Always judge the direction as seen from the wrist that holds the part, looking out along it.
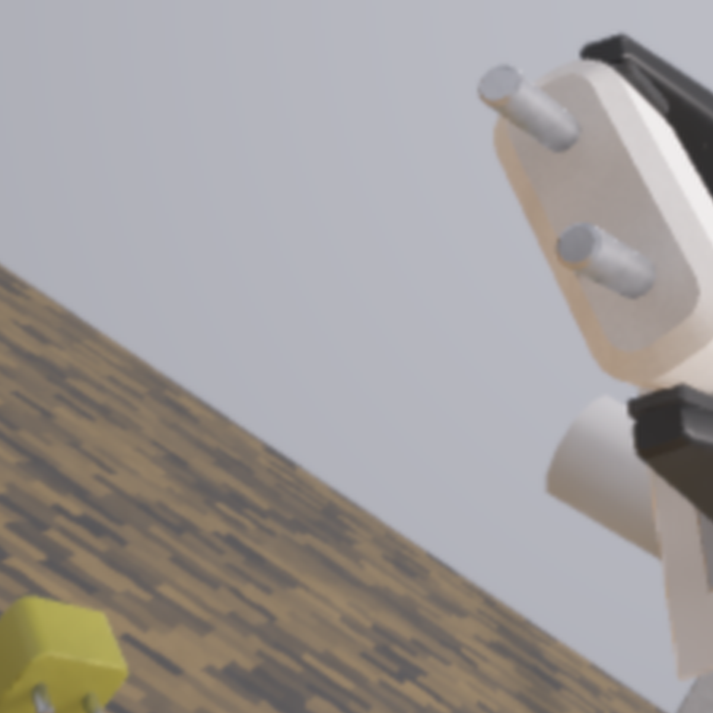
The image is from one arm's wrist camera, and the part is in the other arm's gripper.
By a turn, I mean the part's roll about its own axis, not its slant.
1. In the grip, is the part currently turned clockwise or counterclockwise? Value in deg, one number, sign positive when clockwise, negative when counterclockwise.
17.0
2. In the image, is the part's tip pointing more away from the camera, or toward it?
toward
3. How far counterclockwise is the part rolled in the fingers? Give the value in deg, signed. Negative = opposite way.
-17.0
